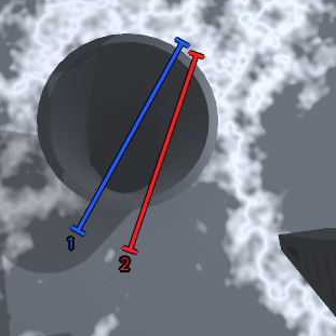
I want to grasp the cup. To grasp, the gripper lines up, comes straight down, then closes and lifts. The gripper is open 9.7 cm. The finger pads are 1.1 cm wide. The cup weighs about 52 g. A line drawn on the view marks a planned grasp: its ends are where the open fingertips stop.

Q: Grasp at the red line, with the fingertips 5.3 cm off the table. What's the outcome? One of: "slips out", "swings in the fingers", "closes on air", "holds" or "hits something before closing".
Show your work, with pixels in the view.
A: Open fingertips: [129, 250] and [196, 54]
Way in: clear.
The fingers overlap it by 2.9 cm from their tips.
Width at the pads: 6.5 cm
Once gripped, the pads press on it about 10° from head-on.
Weight: about 52 g
Center of mass: [125, 144], 1.9 cm horizontally from the middle of where it's gripped
The pads can hold that.
Answer: holds
